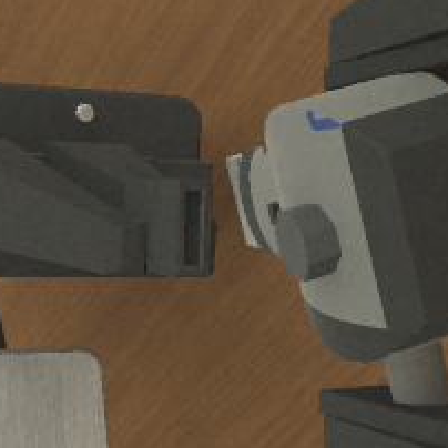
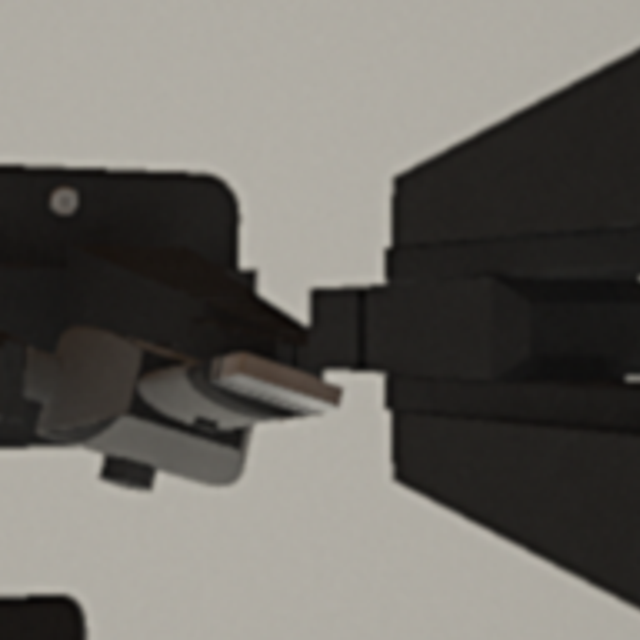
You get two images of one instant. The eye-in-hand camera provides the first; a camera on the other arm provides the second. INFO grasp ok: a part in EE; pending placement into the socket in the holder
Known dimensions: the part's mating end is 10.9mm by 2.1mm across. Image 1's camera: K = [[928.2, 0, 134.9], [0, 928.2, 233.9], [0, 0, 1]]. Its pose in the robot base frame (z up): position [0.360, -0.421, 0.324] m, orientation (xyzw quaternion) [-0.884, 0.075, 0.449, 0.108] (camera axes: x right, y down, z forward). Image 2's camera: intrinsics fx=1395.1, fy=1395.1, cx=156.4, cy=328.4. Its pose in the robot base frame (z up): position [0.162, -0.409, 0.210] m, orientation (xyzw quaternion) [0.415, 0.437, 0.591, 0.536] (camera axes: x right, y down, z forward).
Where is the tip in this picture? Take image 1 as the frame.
(243, 199)
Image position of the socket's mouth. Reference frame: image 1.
(194, 228)
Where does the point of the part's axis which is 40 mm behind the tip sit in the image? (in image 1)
(416, 221)
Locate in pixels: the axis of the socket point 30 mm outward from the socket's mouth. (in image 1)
(298, 235)
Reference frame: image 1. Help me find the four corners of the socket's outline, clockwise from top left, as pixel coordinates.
(187, 190), (202, 190), (200, 266), (185, 266)
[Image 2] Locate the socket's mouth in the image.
(396, 328)
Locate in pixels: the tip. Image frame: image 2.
(293, 381)
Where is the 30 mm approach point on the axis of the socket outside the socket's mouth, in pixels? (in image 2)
(228, 328)
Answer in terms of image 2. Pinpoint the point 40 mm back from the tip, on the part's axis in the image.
(126, 413)
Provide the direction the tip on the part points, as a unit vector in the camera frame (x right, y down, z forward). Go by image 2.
[0.40, -0.13, -0.91]
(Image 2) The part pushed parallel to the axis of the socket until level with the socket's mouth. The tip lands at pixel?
(445, 393)
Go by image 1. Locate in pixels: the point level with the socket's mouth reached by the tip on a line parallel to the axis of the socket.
(165, 199)
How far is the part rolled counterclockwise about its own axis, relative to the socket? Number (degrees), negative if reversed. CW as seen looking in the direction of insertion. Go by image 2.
17.5
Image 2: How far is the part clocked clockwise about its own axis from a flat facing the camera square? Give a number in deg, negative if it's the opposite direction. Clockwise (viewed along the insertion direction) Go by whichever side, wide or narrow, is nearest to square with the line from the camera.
-26.2
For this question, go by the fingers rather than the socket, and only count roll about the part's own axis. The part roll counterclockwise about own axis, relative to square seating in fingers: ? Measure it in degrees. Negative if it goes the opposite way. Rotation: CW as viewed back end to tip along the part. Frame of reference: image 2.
17.0
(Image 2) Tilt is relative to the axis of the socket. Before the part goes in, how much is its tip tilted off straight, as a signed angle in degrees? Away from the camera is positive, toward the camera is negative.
+2.5°
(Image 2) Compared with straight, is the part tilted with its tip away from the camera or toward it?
It's tilted with its tip away from the camera.
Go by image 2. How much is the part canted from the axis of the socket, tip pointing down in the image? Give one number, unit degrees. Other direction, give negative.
-7.4
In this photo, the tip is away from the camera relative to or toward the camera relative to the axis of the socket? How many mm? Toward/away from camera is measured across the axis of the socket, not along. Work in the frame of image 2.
away, 4.4 mm
